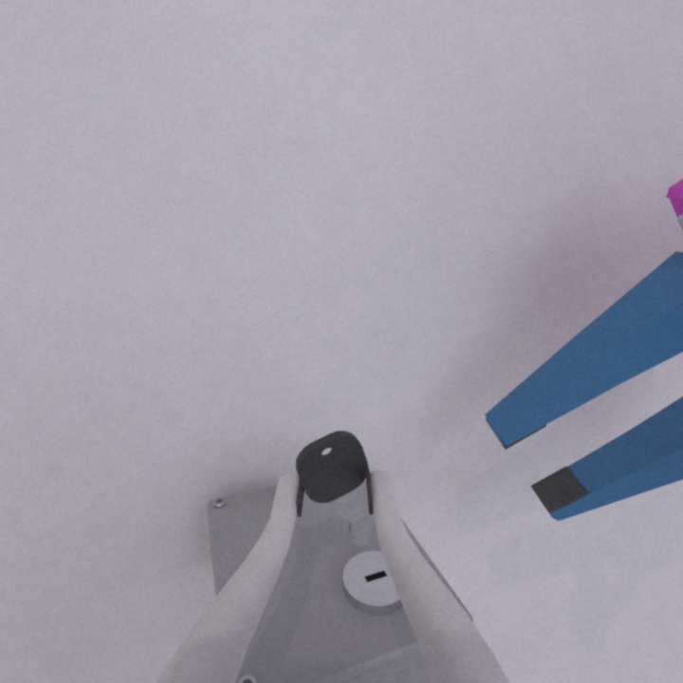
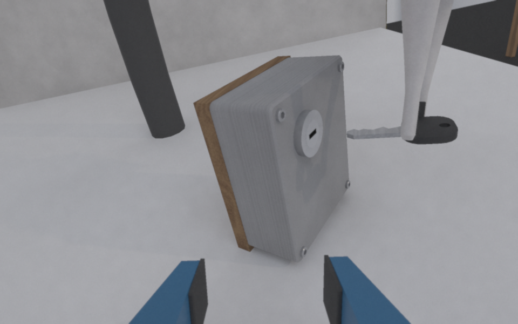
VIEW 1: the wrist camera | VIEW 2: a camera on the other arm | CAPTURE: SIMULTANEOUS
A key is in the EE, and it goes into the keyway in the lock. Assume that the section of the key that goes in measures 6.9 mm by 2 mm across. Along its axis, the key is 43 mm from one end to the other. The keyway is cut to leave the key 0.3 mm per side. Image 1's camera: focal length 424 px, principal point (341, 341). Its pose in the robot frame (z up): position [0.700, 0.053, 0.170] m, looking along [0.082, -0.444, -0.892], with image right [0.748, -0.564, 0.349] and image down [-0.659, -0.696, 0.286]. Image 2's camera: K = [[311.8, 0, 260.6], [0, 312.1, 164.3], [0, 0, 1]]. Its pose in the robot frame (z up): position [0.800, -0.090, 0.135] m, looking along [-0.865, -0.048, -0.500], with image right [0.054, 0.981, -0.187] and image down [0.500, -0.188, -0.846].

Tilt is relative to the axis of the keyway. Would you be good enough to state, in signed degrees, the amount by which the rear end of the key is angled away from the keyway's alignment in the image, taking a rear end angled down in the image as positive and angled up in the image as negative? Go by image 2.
-9°

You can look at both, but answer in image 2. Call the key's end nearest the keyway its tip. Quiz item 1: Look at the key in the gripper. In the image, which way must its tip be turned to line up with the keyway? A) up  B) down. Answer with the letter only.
A

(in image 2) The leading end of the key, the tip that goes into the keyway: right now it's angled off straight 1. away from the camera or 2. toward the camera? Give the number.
2

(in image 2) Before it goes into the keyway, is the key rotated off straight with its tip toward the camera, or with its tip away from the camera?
It's rotated with its tip toward the camera.

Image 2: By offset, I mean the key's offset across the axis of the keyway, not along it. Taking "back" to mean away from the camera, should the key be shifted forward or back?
forward

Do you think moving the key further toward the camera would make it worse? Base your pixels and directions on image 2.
No

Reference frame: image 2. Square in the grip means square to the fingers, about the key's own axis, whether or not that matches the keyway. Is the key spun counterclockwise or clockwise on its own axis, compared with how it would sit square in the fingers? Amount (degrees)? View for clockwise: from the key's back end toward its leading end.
Counterclockwise, 21°
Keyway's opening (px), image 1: (375, 576)
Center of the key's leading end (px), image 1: (362, 542)
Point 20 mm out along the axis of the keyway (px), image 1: (377, 527)
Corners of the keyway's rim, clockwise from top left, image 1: (364, 576), (384, 570), (387, 576), (367, 582)
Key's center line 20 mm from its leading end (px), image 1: (345, 498)
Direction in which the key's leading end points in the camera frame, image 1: [0.29, 0.87, 0.41]
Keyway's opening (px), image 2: (312, 133)
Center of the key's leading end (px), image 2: (346, 134)
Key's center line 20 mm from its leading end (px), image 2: (395, 131)
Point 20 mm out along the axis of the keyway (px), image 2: (354, 138)
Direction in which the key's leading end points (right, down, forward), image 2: [-0.94, 0.03, 0.33]
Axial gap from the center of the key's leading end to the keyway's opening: 14.6 mm
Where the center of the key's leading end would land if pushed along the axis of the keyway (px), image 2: (317, 131)
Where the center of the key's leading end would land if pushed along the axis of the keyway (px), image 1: (362, 578)
